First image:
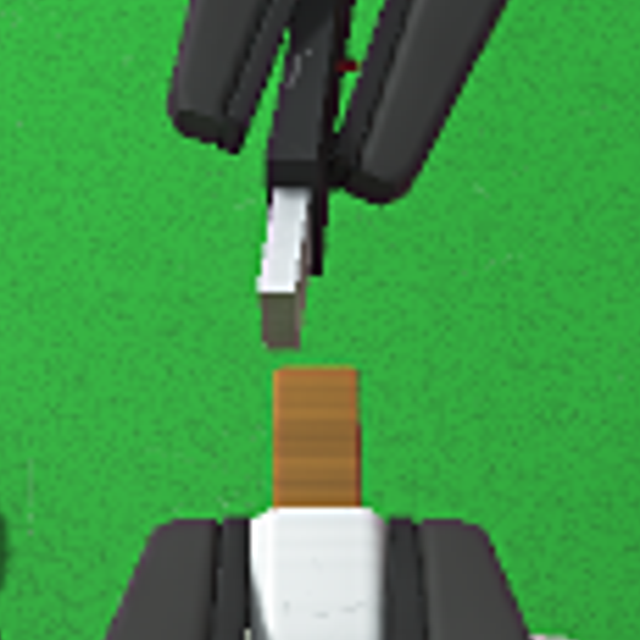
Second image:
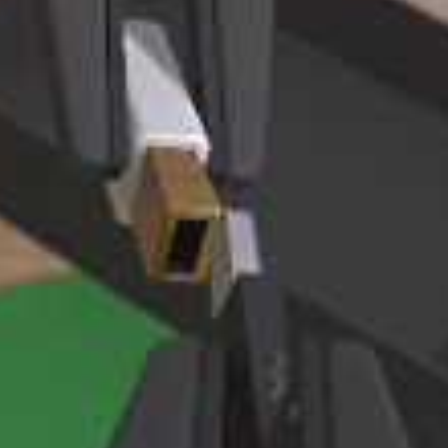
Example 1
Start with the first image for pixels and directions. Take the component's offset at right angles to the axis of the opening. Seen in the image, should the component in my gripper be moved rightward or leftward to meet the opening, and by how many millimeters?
Rightward, 3 mm
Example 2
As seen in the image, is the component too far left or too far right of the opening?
Too far left
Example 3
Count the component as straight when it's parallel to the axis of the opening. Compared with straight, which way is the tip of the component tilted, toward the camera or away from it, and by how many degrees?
Toward the camera, 11°
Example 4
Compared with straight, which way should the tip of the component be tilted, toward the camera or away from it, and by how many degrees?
Away from the camera, 11°
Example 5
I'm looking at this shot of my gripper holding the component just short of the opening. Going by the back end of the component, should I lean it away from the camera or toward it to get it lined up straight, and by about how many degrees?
Toward the camera, 11°
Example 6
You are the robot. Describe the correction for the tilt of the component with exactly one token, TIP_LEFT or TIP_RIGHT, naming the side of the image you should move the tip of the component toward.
TIP_RIGHT
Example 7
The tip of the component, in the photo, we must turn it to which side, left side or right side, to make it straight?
right
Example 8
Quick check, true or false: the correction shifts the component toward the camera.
False
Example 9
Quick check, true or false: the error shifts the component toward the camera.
True
